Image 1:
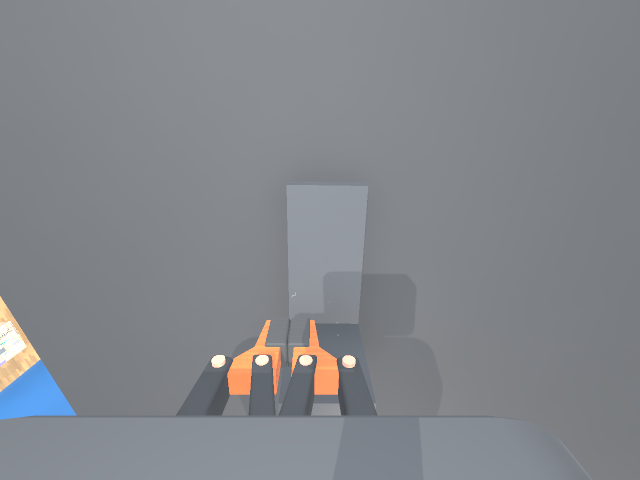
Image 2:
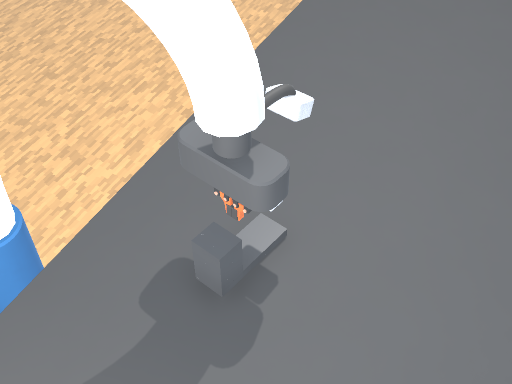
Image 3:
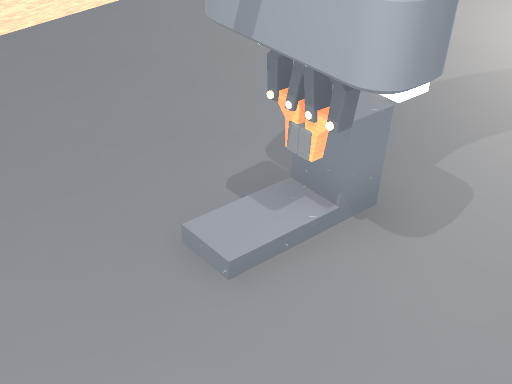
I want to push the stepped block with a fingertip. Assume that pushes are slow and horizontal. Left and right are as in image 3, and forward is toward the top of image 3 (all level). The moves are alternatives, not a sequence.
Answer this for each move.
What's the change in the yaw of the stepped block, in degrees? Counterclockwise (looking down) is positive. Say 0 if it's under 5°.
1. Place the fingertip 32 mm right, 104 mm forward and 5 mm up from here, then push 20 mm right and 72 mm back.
-14
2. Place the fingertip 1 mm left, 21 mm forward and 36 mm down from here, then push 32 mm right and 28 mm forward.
0
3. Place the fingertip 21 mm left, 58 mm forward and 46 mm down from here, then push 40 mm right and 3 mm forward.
-27
